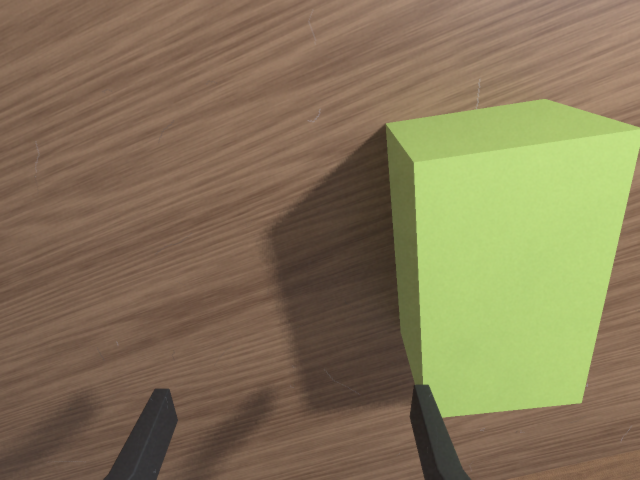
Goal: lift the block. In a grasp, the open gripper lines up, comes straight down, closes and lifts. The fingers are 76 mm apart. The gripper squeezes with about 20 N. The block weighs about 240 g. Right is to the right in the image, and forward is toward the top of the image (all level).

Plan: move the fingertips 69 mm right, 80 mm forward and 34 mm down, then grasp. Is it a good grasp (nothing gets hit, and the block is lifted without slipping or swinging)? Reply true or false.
true

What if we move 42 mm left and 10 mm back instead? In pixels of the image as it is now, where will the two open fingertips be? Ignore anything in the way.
(52, 426) and (282, 422)
